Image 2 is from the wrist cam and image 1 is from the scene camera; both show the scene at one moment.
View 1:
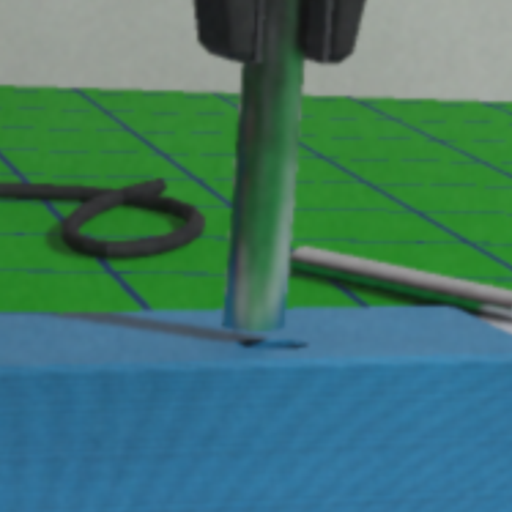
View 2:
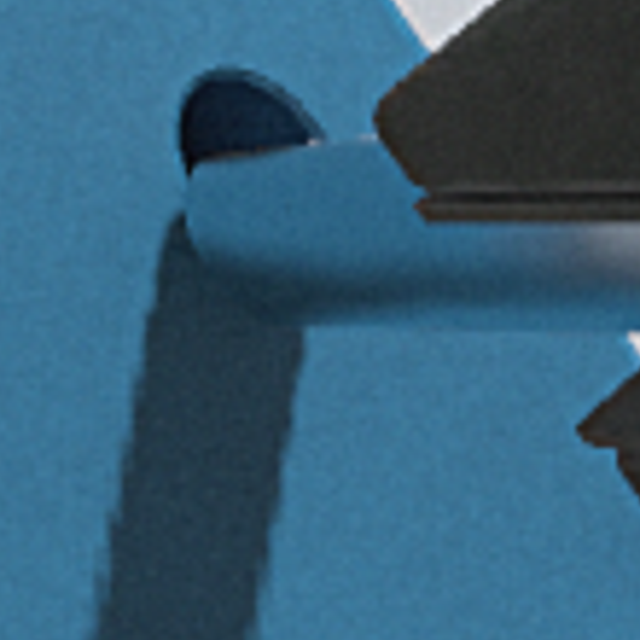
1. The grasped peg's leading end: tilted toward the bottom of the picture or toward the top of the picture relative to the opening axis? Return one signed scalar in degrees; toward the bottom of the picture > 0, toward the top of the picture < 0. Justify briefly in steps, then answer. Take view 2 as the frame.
Leading end at (258, 240)
30 mm back along its center line: (484, 231)
If it were straight, that would be at (481, 244)
The difference has a component of 13.2 px toward the top of the picture
At about 21.74 px/mm, that's 13.2 / 21.74 = 0.6 mm
Its tail end leans asin(0.6 / 30) = 1° that way, so its leading end points toward the bottom of the picture
Final answer: 1

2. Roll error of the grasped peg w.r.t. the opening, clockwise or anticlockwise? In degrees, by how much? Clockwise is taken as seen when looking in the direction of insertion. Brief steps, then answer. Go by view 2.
Across its leading end, its midline runs from (200, 163) to (315, 317)
Matched to the opening, that would run from (200, 162) to (314, 317)
So it's rolled about 0°
Final answer: 0°

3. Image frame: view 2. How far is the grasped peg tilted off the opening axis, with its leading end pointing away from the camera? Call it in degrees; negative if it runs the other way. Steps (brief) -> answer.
If it were straight, the grasped peg would be seen about 20° from end-on
It's seen about 20° from end-on
Its tail end leans 20 - 20 = 0°
Final answer: 0

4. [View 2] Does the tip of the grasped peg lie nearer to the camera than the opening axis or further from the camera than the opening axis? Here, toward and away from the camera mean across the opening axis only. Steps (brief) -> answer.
View 2: leading end at (258, 240), opening at (261, 171)
View 1: leading end at (253, 326), opening at (272, 344)
Let g be the gap along the axis, d the offset away from view 2's camera, and s the offset downward in view 2
s ≈ 3.8 mm
In view 2 it looks -0.3 mm out along the axis: 0.34 g + 0.94 d - 0.03 s = -0.3
In view 1 it looks 2.7 mm out along the axis: 0.98 g - 0.19 d + 0.05 s = 2.7
Solving: g = 2.4 mm, d = -1.1 mm
Final answer: nearer

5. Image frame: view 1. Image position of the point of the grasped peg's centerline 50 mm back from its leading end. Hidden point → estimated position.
(276, 24)

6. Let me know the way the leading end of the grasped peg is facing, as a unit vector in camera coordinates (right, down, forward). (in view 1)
[-0.08, 0.97, 0.21]

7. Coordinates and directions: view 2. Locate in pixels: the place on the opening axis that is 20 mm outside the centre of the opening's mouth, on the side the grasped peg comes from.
(400, 166)

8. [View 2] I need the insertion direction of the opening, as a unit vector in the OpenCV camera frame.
[-0.42, -0.02, 0.91]

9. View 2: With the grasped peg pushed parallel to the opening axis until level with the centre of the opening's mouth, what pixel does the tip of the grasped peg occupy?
(243, 240)

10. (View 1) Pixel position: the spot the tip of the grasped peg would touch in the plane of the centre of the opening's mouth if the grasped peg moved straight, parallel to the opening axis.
(252, 340)
